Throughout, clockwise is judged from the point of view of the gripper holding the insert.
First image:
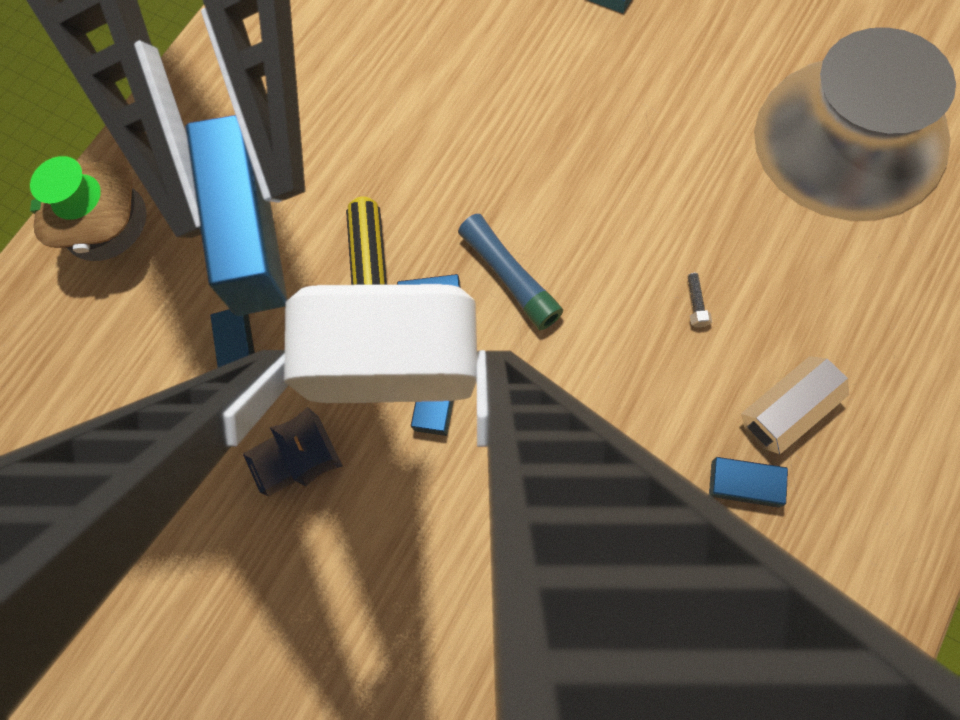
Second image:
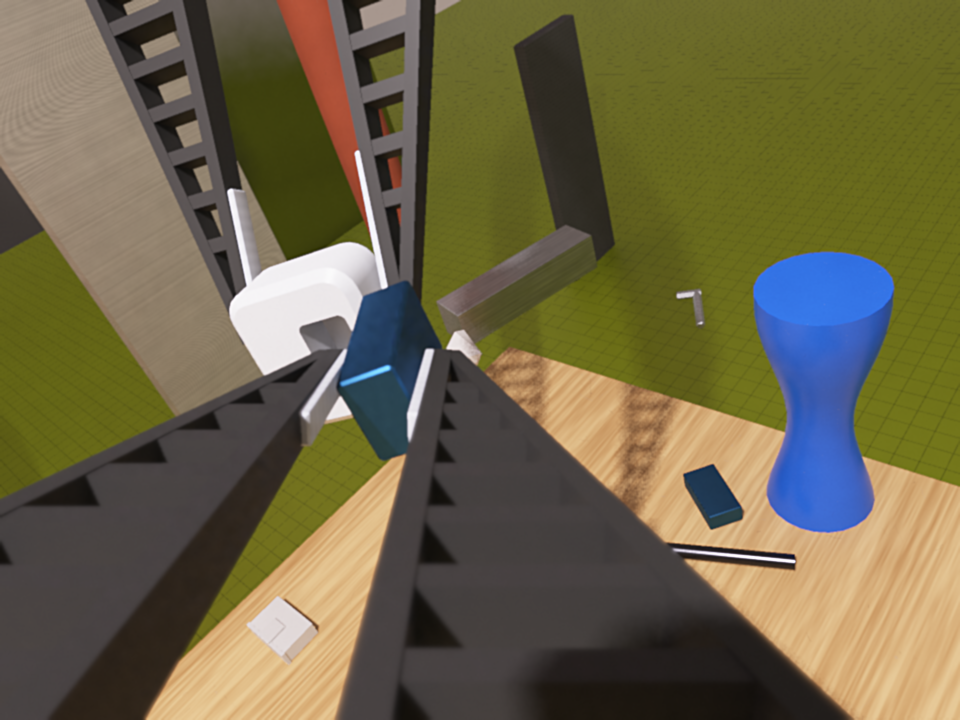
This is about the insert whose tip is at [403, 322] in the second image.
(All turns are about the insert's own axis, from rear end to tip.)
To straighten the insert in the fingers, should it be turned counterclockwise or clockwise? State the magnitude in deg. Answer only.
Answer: 22.1° clockwise
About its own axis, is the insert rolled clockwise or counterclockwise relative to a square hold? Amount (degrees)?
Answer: 22.1° counterclockwise
